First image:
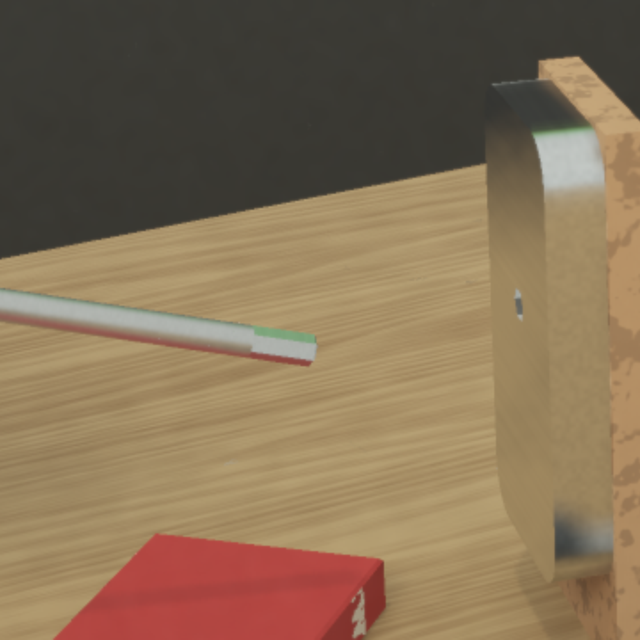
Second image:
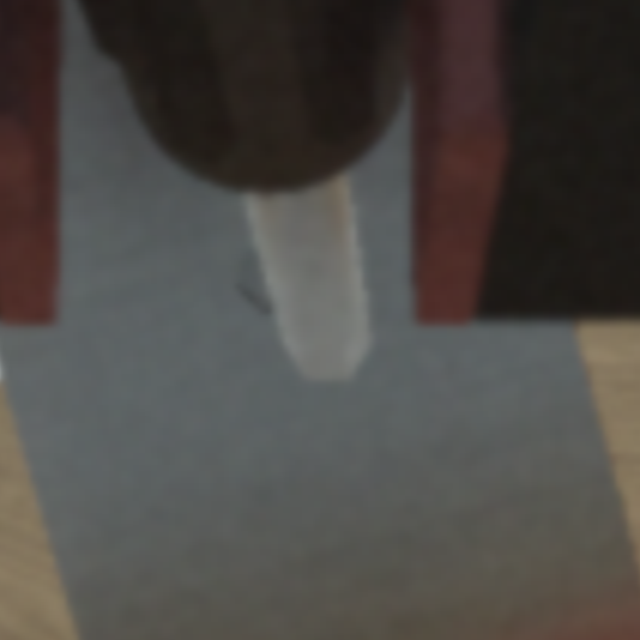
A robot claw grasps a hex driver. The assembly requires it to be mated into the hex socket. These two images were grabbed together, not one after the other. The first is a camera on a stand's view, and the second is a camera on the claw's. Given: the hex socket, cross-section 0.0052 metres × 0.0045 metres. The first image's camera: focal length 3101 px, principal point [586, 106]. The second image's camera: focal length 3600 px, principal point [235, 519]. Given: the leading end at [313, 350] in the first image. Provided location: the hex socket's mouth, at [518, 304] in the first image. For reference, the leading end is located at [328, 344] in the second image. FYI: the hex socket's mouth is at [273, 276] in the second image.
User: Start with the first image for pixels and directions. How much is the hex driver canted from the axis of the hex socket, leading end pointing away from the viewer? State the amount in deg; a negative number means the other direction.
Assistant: +7
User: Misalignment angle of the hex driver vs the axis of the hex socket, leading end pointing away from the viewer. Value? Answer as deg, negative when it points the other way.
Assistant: +7
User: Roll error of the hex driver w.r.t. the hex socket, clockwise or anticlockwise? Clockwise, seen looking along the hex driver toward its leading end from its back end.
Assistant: Clockwise
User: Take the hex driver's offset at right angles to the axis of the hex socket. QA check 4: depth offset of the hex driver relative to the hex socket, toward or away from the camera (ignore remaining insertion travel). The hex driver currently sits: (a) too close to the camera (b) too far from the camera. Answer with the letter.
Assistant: a
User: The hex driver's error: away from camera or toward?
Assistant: Toward the camera.
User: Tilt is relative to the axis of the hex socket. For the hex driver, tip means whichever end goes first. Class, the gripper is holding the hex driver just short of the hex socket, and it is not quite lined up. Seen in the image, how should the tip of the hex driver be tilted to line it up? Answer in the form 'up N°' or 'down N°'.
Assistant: up 15°
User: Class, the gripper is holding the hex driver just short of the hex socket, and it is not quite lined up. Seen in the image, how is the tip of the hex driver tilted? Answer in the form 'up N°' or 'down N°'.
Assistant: down 15°
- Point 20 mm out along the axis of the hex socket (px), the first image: [391, 319]
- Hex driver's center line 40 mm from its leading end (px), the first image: [52, 312]
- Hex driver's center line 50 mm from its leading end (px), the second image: [282, 124]
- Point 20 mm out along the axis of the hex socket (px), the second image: [277, 296]
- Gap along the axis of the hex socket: 32.7 mm
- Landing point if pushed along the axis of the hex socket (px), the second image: [315, 305]
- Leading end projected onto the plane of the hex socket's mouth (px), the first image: [522, 325]
